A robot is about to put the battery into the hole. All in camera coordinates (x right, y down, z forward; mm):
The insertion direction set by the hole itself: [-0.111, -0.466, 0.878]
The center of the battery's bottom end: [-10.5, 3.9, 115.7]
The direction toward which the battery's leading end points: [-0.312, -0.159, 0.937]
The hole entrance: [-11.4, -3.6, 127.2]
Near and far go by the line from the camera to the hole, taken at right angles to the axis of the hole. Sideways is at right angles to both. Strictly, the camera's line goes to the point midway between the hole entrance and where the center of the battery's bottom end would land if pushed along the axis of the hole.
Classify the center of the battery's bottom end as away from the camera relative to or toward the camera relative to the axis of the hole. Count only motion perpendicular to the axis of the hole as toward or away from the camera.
away
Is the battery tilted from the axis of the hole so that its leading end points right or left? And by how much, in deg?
12° left
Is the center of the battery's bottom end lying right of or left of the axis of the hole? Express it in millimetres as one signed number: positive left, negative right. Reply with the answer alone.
0.6
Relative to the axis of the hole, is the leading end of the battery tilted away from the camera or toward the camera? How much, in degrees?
18° away
